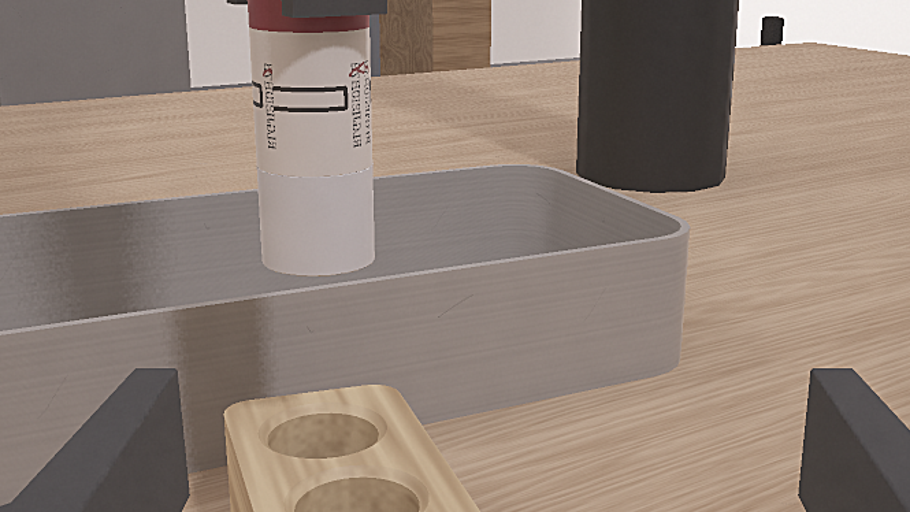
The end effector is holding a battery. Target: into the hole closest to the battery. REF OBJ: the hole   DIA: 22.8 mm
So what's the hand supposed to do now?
Move the battery 7 mm away from the viewer. Then push it straight in.
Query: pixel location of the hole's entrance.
[323, 429]
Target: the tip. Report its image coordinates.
[318, 260]
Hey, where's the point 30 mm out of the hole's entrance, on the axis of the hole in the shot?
[317, 290]
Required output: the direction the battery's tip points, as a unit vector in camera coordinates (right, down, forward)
[-0.01, 0.94, 0.33]
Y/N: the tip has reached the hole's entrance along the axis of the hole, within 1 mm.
no
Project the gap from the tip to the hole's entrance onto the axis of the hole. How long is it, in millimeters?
39 mm
